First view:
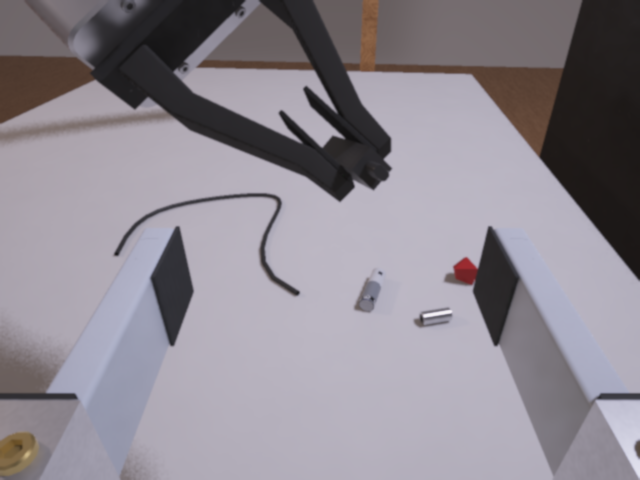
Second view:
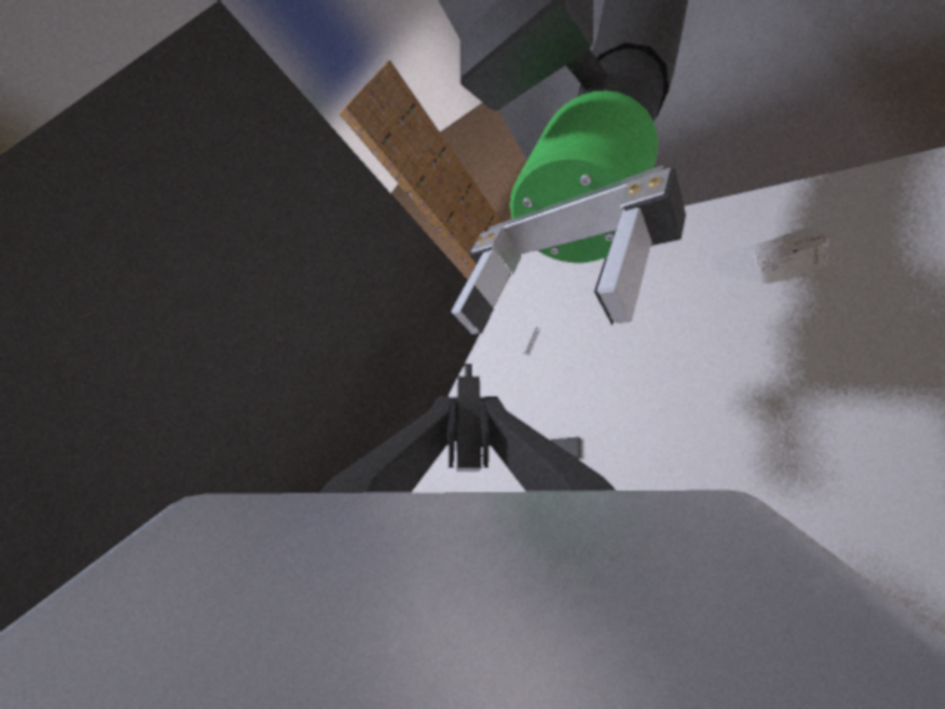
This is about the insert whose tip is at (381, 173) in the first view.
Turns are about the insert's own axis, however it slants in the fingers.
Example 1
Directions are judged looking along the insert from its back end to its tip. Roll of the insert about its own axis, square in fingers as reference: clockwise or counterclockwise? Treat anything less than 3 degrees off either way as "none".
Clockwise
